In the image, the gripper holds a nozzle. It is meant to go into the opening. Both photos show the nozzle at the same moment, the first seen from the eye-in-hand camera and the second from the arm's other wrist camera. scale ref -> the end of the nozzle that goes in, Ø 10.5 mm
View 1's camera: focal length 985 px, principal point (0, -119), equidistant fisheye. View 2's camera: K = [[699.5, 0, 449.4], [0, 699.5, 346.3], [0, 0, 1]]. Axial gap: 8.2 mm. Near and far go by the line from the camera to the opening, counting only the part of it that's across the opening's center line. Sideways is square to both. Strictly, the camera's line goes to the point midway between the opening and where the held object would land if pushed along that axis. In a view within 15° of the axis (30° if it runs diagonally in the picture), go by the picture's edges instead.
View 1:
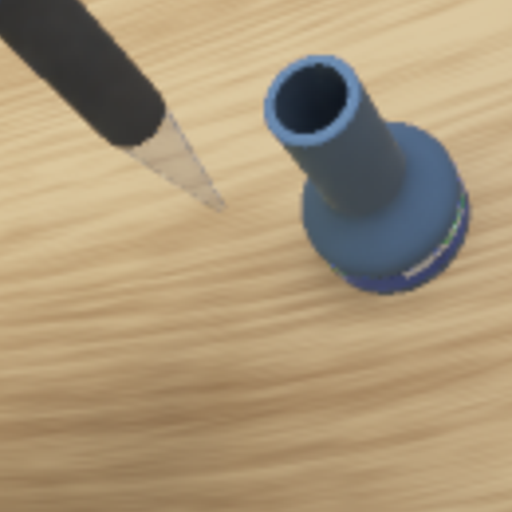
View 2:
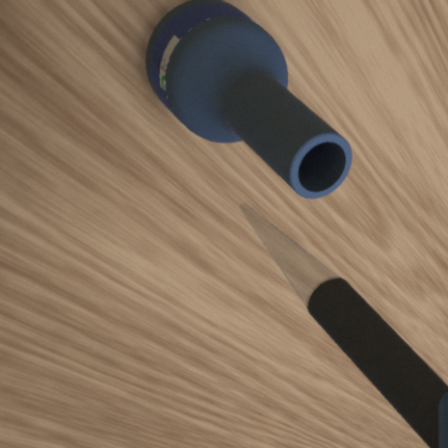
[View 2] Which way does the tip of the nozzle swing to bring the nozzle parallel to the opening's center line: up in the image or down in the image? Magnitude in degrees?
0 deg

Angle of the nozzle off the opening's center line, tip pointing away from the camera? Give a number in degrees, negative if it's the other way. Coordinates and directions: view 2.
-2

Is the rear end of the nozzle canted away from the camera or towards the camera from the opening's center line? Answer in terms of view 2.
Away

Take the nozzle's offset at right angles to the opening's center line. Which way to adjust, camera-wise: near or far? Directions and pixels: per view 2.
Far.
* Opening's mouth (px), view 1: (310, 98)
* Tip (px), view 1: (220, 207)
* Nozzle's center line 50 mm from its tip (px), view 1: (96, 78)
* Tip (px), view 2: (243, 206)
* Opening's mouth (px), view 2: (322, 167)
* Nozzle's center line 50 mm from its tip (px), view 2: (359, 331)
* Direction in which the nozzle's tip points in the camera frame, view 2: [-0.64, -0.63, 0.45]
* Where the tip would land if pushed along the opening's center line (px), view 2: (227, 189)
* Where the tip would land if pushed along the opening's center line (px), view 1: (237, 223)

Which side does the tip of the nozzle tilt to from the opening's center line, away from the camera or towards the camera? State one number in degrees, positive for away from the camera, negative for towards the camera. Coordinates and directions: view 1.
1
